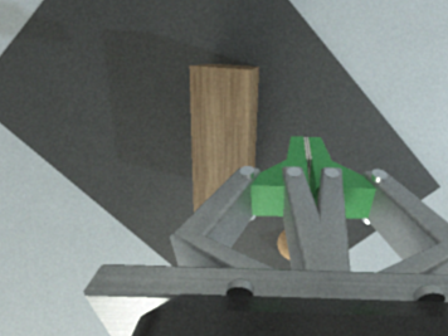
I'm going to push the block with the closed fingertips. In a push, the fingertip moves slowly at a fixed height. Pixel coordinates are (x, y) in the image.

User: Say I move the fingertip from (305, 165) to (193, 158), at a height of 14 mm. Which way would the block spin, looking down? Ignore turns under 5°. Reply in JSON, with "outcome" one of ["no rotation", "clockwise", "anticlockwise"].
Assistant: {"outcome": "clockwise"}
